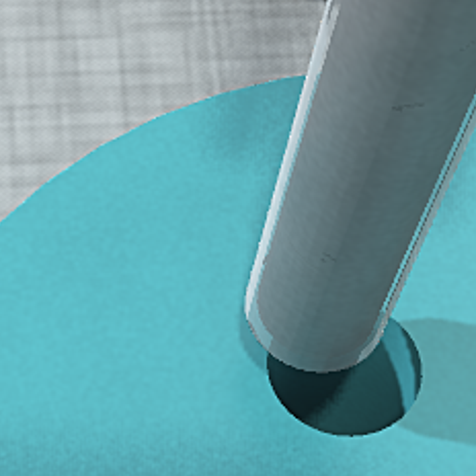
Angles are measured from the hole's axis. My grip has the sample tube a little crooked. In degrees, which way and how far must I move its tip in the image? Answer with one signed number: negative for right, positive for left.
-4°
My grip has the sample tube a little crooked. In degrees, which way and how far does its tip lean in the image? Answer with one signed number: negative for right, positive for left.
4°
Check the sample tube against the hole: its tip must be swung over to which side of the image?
Right
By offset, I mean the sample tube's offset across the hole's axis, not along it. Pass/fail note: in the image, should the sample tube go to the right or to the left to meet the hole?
To the right
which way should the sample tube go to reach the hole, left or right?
right
